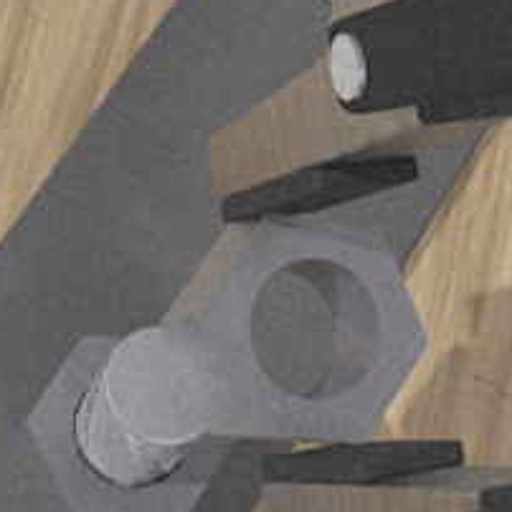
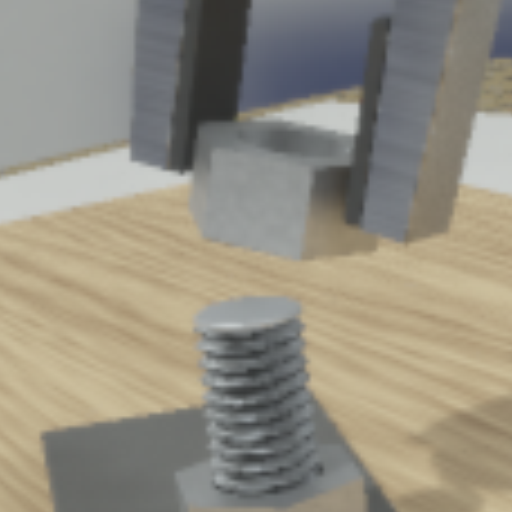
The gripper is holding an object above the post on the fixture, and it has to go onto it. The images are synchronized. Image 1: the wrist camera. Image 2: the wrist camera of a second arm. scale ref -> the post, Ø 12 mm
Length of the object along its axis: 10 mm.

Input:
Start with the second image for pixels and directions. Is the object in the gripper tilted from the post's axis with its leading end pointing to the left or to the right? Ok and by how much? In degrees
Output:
Left, 14°
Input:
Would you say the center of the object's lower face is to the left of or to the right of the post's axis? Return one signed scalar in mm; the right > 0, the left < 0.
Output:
4.6
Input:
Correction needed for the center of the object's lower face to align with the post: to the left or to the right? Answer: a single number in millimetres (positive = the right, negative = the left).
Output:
-4.6
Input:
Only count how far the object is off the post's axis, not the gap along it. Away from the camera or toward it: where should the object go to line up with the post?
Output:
Toward it
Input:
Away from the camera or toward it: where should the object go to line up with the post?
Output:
Toward it
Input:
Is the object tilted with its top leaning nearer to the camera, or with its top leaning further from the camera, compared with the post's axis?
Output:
Nearer
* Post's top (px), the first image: (166, 383)
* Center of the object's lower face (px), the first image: (273, 335)
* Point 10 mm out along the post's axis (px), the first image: (186, 355)
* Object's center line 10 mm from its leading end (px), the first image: (314, 329)
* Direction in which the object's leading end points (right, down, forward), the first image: [-0.38, 0.07, 0.92]
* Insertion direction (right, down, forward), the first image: [-0.26, 0.28, 0.92]
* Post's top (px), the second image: (247, 309)
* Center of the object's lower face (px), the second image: (280, 231)
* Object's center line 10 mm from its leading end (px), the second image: (292, 143)
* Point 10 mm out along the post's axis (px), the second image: (235, 218)
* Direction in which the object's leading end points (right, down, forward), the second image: [-0.11, 0.88, 0.46]
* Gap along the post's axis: 6.2 mm
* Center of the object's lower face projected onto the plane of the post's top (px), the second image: (287, 285)
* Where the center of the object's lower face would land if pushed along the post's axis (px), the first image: (258, 353)
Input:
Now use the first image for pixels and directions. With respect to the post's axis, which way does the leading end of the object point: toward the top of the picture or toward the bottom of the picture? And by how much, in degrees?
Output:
Up, 12°
